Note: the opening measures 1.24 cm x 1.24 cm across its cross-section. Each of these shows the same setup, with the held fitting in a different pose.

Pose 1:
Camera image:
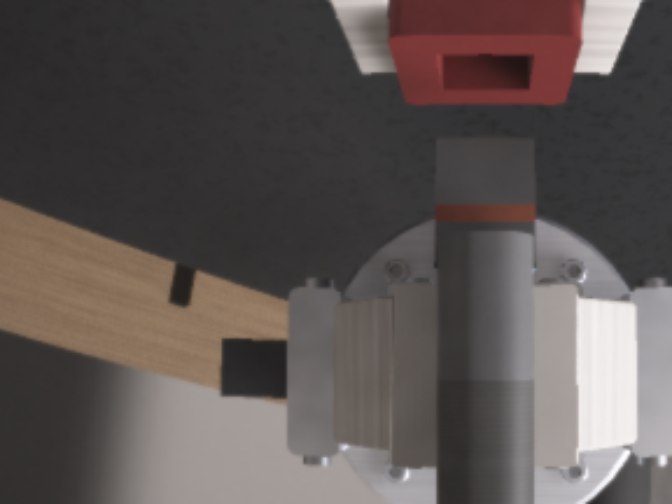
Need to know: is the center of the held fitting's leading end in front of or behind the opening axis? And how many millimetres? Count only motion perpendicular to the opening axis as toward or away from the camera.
0.0 mm
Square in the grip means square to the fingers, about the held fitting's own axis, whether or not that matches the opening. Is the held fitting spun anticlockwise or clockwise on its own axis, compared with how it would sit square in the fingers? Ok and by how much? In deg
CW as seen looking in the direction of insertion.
0°
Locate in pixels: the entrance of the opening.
[485, 73]

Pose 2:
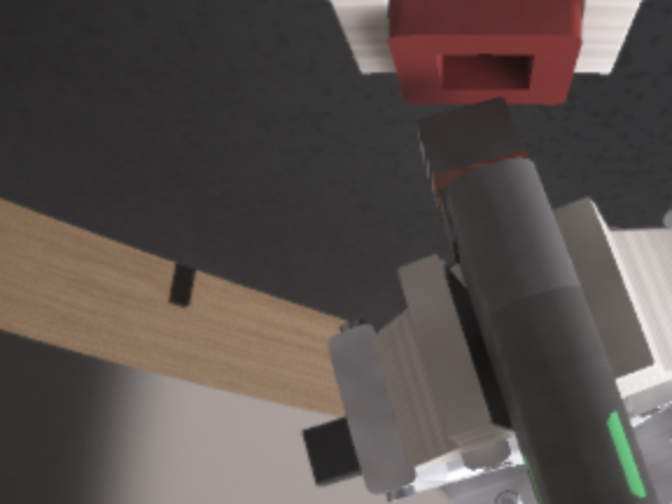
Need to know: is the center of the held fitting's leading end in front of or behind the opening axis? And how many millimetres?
Behind, 4.0 mm
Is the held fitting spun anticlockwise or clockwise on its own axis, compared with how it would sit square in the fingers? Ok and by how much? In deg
Clockwise, 10°
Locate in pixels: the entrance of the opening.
[485, 73]

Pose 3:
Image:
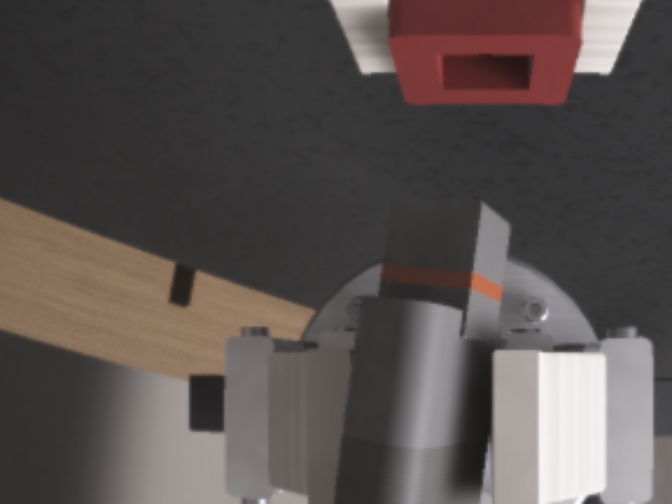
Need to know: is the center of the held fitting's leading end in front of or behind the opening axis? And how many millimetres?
Behind, 1.7 mm
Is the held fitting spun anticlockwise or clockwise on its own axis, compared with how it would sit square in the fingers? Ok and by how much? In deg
Anticlockwise, 18°
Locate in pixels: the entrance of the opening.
[485, 73]
